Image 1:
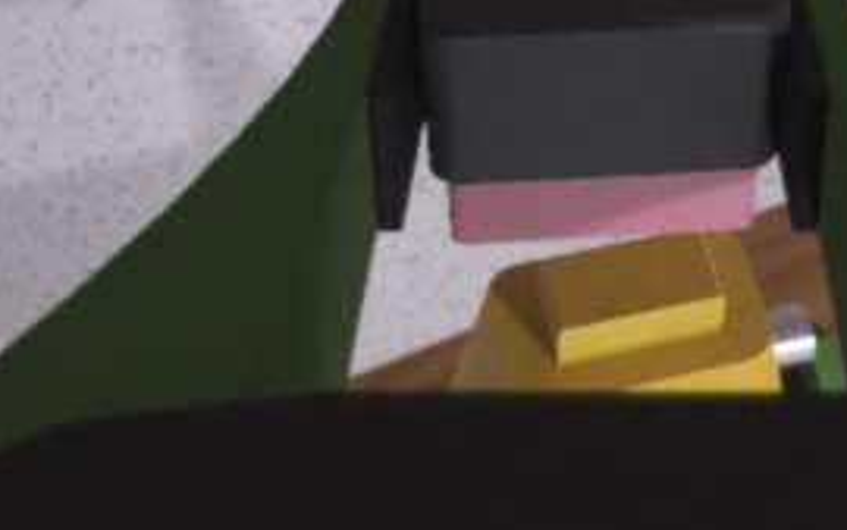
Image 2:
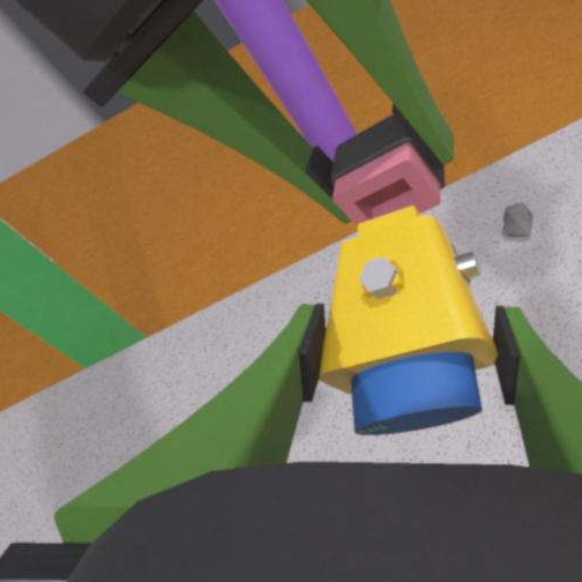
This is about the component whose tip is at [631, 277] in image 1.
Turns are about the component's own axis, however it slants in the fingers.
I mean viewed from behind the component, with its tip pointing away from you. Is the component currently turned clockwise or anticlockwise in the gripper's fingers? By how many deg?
22° anticlockwise

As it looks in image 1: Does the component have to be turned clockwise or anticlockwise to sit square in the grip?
anticlockwise

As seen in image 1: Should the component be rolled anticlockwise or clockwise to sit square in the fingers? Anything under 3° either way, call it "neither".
anticlockwise

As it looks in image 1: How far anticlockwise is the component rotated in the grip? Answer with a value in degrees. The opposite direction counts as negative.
-22

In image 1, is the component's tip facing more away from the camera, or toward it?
toward
